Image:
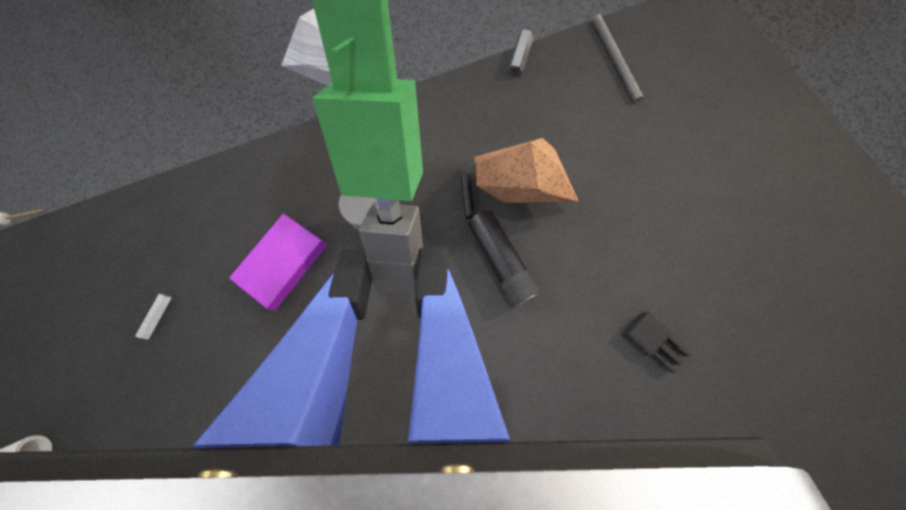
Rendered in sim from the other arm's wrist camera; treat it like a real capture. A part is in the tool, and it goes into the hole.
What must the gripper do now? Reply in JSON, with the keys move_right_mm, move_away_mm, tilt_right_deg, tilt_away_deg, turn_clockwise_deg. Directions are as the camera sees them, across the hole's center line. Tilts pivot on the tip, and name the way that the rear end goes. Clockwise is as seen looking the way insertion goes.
{"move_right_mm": -0.2, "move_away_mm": -0.4, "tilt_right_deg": 0, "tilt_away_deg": 0, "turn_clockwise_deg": 0}
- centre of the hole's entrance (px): (389, 217)
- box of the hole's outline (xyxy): [376, 209, 402, 224]
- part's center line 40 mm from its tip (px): (356, 35)
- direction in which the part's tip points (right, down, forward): [0.01, 0.71, 0.71]
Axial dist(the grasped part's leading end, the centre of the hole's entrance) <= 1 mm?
yes
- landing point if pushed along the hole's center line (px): (389, 216)
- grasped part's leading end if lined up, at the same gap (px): (389, 216)
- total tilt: 0°
